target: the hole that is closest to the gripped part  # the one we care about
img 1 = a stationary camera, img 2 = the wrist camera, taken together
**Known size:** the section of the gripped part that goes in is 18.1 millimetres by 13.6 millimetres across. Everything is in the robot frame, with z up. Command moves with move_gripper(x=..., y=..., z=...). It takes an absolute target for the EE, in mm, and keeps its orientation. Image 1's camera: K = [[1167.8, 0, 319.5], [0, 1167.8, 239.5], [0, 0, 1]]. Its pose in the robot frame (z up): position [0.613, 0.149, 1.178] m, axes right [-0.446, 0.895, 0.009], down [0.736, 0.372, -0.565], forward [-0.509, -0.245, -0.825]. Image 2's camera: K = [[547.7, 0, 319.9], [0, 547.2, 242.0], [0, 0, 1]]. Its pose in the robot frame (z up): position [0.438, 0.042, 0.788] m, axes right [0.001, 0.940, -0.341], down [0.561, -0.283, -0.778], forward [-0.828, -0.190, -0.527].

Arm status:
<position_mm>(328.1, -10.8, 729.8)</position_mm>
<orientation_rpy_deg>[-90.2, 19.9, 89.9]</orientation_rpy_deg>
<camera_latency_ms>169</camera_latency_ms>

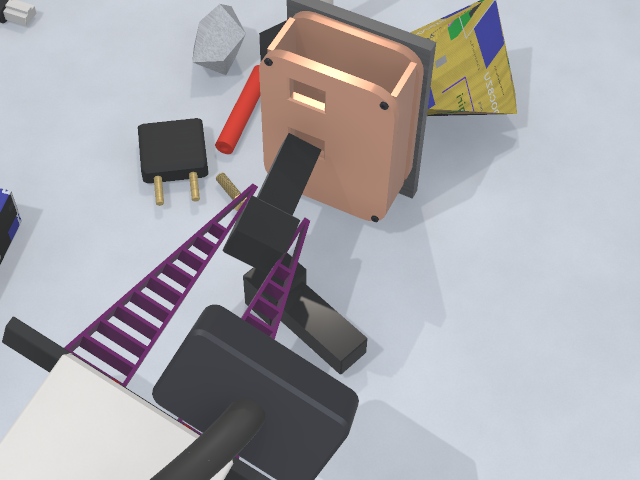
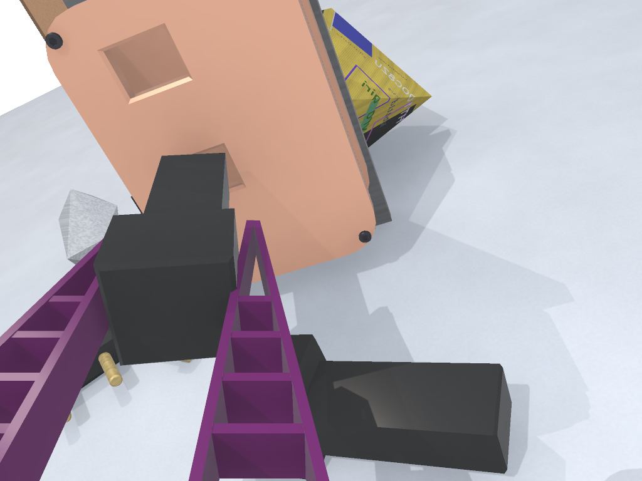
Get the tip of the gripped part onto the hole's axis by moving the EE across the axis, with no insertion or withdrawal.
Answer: move_gripper(x=328.1, y=-10.8, z=726.3)
